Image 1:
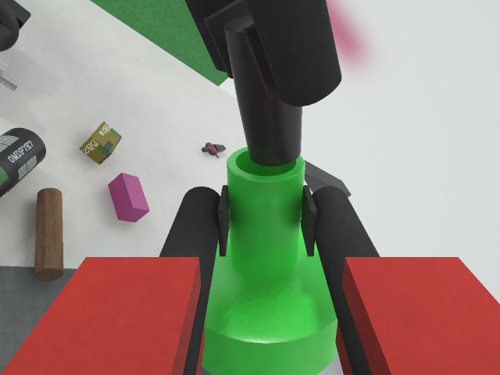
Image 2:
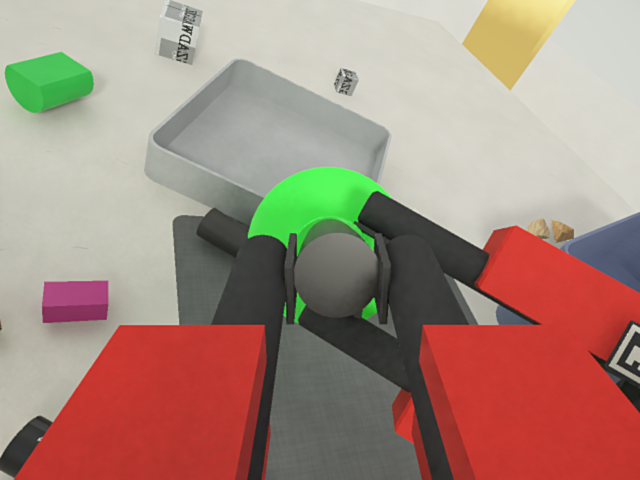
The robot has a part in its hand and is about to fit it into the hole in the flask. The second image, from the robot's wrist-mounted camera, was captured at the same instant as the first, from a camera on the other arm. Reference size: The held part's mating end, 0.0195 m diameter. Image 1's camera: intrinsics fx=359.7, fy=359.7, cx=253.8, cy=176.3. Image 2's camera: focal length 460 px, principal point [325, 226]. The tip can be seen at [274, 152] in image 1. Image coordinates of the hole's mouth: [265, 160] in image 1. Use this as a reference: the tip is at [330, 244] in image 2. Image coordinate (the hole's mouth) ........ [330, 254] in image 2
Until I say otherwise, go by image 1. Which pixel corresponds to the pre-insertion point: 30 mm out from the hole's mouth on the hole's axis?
[267, 67]
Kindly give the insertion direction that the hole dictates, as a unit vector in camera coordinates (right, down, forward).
[0.00, 0.86, 0.50]
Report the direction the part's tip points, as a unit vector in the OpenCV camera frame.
[0.11, 0.81, 0.57]
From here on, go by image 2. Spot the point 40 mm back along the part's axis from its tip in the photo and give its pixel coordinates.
[337, 275]
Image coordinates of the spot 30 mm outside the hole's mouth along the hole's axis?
[332, 262]
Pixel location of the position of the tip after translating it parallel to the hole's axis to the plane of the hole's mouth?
[330, 244]
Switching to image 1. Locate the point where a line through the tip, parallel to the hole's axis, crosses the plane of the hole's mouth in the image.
[274, 158]
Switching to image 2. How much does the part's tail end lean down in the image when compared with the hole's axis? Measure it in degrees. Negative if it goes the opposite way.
8
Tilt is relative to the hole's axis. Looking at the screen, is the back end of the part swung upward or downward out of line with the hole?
downward
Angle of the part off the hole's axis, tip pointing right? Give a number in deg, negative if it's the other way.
-1
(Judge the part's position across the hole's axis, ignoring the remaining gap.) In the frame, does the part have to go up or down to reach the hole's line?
It has to go down in the frame.
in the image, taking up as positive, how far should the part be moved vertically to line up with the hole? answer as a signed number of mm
-3 mm
